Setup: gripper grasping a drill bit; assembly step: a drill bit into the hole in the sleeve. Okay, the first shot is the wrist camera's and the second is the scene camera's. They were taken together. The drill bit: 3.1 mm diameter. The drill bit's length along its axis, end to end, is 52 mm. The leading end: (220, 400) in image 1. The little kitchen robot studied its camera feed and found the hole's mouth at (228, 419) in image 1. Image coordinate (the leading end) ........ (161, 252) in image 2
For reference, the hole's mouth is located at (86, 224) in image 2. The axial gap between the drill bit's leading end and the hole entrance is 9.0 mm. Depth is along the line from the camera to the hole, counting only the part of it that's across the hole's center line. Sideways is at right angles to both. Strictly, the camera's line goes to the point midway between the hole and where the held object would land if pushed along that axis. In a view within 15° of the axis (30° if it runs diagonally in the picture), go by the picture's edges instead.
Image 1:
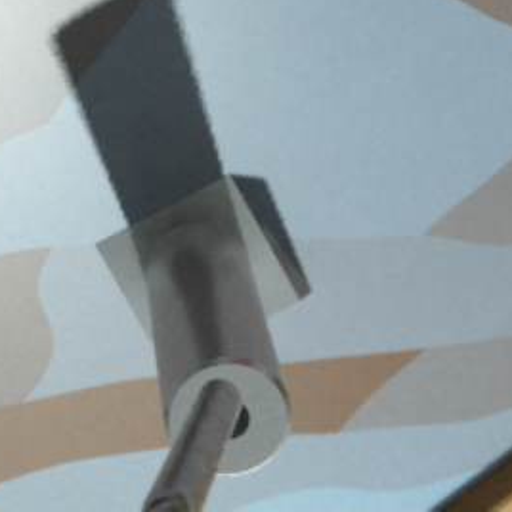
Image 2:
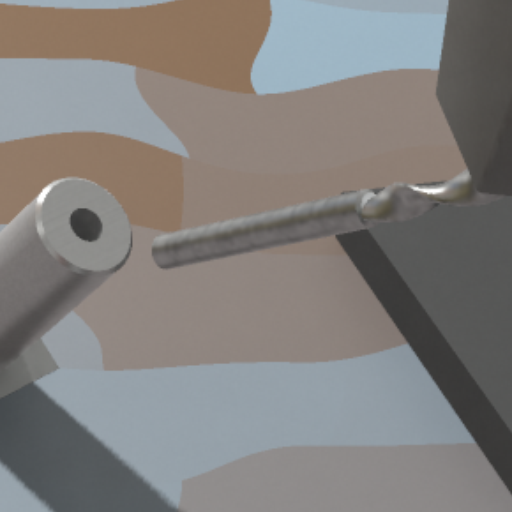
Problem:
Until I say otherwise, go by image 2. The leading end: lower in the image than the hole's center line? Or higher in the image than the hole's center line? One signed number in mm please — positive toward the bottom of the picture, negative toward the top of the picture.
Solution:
6.3

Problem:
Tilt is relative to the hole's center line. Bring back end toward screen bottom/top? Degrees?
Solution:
Toward screen top, 20.1°

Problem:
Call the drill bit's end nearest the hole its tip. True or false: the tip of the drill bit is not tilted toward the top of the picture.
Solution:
False

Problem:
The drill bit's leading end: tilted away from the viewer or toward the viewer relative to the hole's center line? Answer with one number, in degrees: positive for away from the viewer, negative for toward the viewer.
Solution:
-0.5
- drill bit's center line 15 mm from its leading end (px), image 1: (190, 469)
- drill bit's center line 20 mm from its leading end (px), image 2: (337, 215)
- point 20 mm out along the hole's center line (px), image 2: (199, 120)
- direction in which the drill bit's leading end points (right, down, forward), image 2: [-0.61, 0.10, 0.79]
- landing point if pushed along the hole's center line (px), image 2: (112, 295)
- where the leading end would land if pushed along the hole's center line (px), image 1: (207, 336)

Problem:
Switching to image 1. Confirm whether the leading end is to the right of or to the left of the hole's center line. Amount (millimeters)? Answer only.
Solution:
0.3 mm left

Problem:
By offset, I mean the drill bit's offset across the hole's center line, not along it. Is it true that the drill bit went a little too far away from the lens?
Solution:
No

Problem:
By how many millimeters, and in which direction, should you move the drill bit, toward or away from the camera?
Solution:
7.1 mm away from the camera
